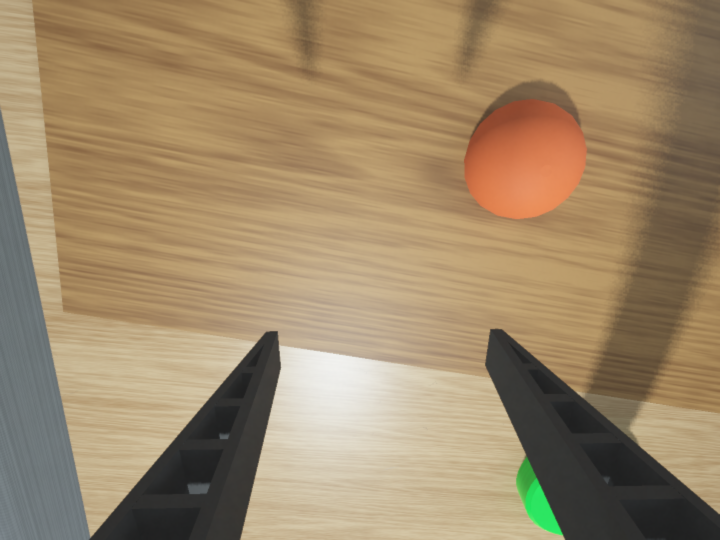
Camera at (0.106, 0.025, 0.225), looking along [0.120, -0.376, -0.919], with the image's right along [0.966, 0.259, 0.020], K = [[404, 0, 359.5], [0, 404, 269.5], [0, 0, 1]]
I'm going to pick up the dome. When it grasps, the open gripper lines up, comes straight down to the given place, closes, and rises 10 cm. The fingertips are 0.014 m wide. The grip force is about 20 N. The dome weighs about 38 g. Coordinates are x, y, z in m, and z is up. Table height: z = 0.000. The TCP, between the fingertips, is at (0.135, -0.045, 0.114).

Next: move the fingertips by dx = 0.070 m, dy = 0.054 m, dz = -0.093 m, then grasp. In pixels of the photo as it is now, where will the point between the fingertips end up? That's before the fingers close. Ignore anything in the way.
(532, 186)

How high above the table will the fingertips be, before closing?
0.021 m

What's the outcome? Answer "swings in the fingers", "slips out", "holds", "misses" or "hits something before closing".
slips out
